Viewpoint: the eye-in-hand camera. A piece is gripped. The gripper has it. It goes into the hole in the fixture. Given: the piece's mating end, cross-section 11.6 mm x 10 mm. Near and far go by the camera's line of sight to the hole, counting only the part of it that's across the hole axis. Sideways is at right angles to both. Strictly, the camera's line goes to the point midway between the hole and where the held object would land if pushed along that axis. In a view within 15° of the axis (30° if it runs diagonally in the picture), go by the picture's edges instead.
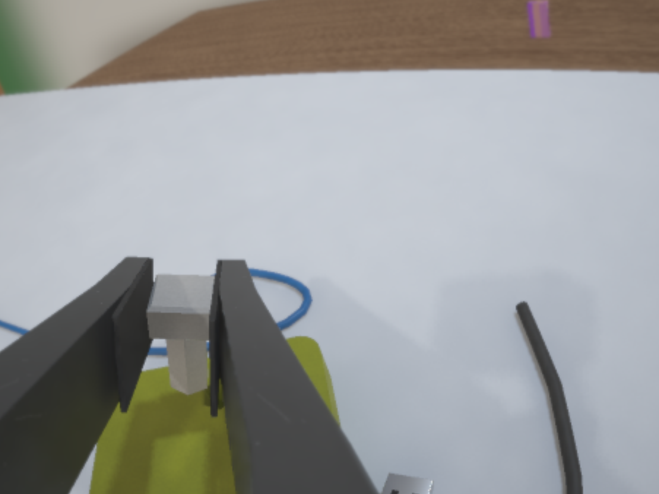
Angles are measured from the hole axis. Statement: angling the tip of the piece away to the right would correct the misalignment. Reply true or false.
true
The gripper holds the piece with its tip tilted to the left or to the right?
The tip is tilted to the left.
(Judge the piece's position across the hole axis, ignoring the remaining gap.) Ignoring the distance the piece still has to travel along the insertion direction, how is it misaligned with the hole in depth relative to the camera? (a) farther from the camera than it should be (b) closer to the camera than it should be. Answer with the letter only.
b
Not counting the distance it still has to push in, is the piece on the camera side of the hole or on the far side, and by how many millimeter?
On the camera side, 3 mm.
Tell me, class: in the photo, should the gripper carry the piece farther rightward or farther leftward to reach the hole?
It should carry it farther rightward.
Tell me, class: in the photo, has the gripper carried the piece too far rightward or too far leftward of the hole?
It has carried it too far leftward.
